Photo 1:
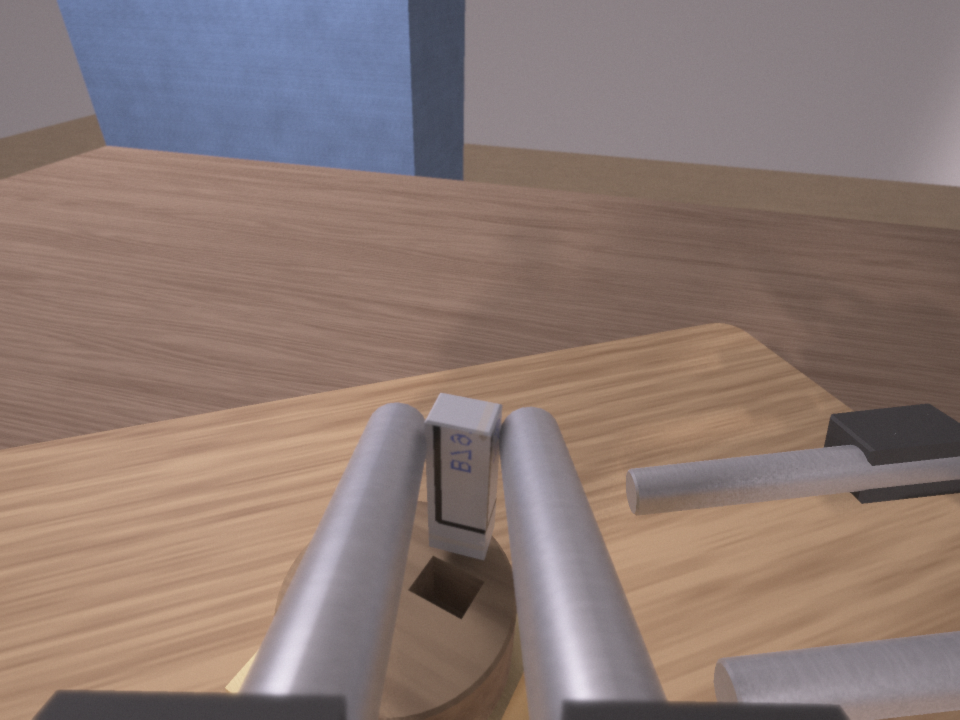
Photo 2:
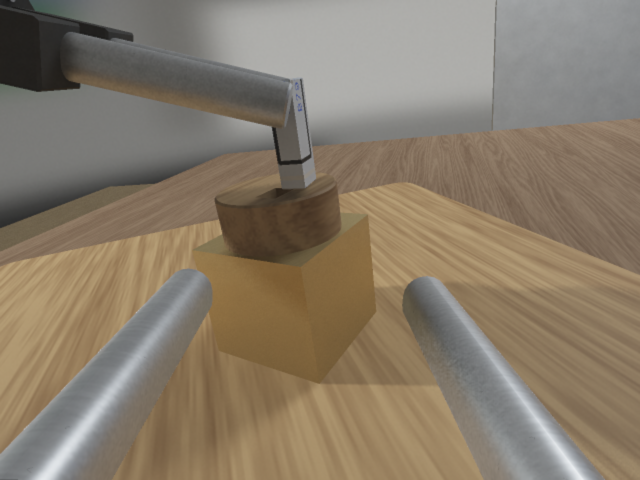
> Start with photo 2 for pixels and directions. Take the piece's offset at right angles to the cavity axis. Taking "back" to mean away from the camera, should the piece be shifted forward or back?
back
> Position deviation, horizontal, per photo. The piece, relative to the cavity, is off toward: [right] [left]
Right
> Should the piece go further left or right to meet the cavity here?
left
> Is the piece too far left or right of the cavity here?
right
